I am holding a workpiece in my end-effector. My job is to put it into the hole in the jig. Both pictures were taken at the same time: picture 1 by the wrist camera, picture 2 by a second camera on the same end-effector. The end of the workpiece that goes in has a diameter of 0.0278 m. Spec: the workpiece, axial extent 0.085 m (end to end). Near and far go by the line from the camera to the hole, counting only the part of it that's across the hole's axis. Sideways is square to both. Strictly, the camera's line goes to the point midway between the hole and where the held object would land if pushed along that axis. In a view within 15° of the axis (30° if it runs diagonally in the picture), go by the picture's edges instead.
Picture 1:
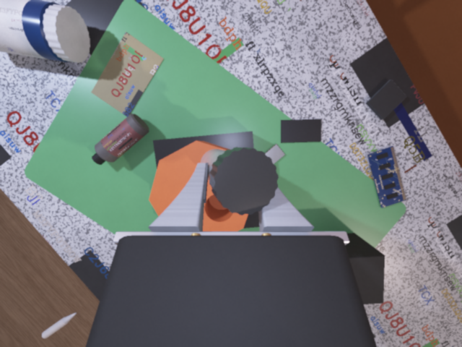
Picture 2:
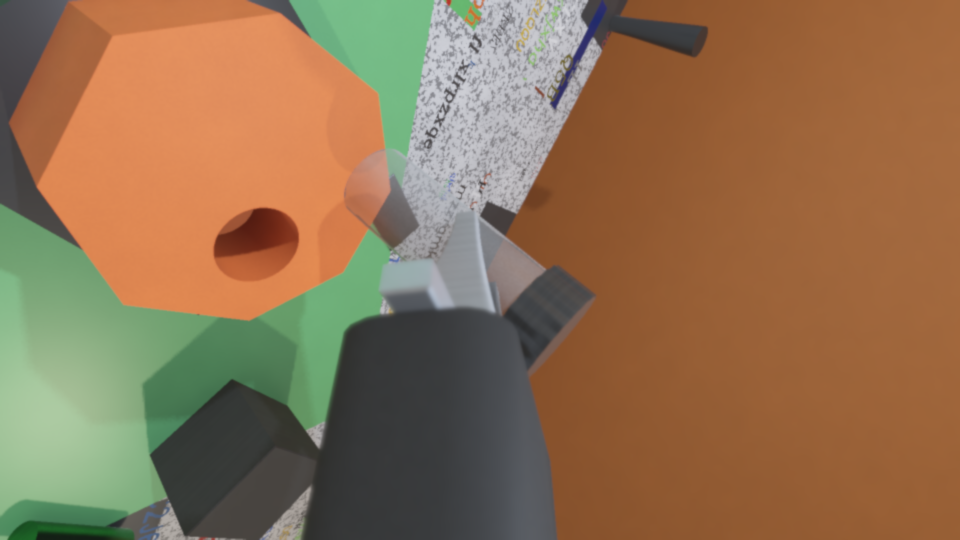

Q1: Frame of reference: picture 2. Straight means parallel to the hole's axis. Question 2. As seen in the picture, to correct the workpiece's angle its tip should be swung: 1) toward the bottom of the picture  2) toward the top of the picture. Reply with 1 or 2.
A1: 1
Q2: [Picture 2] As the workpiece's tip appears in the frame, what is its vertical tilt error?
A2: Tip tilted up
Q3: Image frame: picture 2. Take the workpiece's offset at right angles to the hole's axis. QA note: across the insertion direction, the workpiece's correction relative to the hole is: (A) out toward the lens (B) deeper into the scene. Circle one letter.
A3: A
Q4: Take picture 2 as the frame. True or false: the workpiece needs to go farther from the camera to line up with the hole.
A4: False
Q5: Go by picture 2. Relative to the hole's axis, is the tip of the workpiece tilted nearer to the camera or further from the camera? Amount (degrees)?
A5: nearer, 14°
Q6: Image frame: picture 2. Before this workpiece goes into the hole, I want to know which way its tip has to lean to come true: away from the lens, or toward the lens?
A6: Away from the lens
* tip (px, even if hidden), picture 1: [215, 164]
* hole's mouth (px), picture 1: [219, 207]
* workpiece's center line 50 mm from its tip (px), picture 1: [229, 172]
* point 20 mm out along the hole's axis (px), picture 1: [218, 214]
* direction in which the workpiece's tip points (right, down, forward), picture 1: [-0.26, -0.14, 0.96]
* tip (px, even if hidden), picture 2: [374, 181]
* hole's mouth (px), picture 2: [259, 245]
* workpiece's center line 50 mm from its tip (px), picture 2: [474, 267]
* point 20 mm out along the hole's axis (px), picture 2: [286, 273]
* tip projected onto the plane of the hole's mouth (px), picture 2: [354, 168]
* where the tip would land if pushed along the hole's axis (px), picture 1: [216, 163]
